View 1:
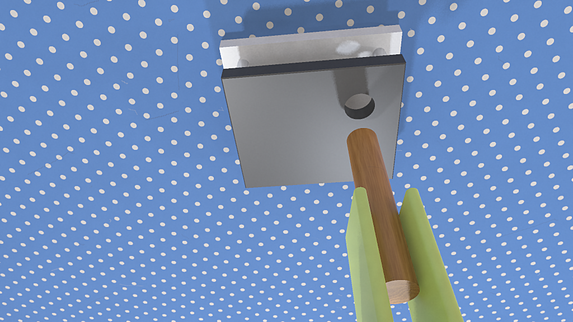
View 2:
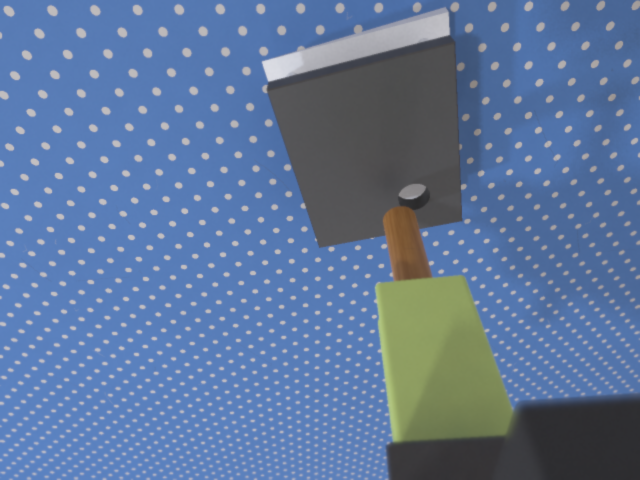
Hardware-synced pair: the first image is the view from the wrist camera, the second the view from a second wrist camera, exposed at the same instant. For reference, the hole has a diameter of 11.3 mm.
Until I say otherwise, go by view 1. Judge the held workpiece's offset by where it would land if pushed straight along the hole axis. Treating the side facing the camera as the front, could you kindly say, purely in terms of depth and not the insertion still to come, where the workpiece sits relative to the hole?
Behind it
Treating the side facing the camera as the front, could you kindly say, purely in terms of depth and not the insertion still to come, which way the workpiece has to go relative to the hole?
Toward the front
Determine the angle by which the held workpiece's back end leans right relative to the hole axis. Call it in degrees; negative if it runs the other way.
0
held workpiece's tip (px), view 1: [361, 140]
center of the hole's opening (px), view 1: [359, 106]
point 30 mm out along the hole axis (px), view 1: [372, 159]
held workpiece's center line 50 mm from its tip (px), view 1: [388, 255]
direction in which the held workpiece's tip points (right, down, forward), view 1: [0.00, -0.66, 0.75]
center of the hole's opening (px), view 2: [414, 197]
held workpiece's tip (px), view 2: [399, 219]
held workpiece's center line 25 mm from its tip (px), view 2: [411, 271]
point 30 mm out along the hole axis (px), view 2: [430, 254]
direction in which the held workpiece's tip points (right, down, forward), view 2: [0.00, -0.66, 0.75]
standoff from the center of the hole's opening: 11.4 mm
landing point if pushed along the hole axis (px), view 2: [394, 199]
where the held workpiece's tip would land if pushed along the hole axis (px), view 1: [357, 121]
